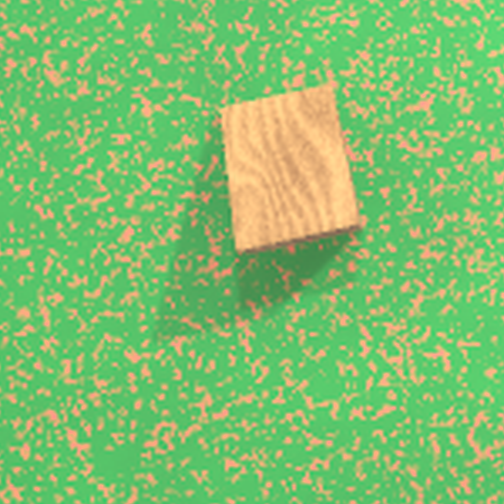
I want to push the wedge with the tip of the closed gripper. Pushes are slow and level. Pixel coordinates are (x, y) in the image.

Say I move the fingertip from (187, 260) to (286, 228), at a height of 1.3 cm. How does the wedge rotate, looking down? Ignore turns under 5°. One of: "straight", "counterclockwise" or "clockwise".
counterclockwise
